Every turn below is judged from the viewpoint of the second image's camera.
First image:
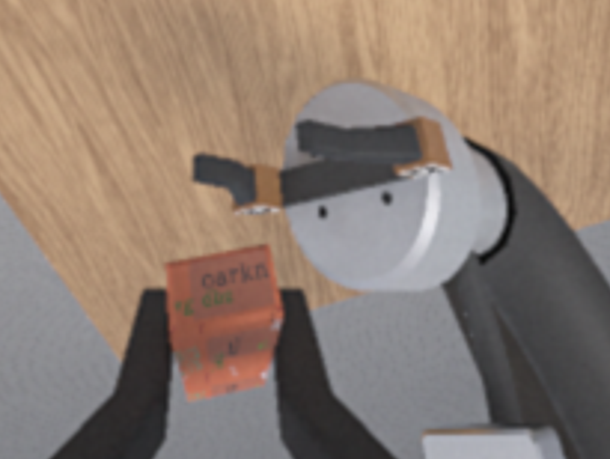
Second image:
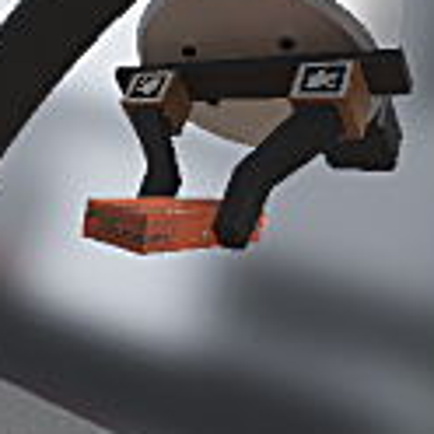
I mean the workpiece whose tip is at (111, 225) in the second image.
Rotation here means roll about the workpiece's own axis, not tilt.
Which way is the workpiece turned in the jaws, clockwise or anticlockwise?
Clockwise
